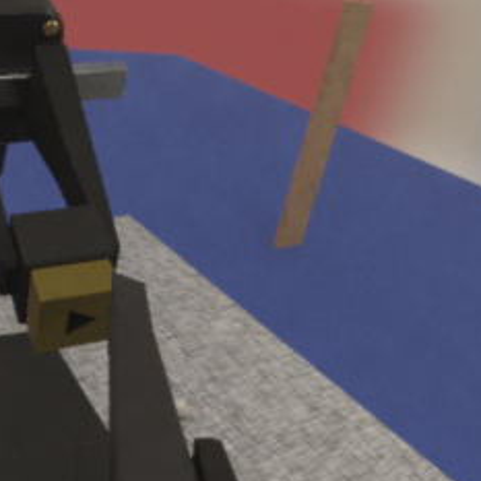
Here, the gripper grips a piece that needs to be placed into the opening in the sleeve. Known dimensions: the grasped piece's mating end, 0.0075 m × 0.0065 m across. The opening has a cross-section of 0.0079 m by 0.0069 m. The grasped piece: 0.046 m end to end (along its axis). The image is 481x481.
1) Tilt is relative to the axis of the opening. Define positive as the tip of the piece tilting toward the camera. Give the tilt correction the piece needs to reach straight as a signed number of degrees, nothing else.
7
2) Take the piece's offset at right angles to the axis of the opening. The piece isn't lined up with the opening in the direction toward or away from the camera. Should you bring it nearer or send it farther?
Farther
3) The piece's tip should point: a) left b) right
a
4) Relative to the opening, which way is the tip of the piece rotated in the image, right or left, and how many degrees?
Right, 13 degrees
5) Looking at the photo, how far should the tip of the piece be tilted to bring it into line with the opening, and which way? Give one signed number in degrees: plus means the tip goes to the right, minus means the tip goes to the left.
-13°
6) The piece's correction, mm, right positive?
-11.3 mm
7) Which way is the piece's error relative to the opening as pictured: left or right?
Right
